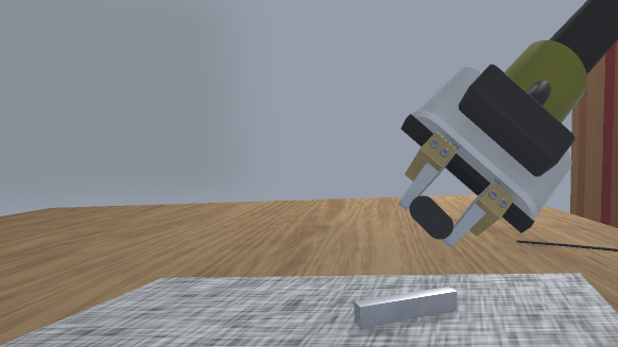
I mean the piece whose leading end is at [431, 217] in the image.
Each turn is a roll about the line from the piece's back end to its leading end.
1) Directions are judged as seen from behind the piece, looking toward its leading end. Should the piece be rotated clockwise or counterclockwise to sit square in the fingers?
clockwise
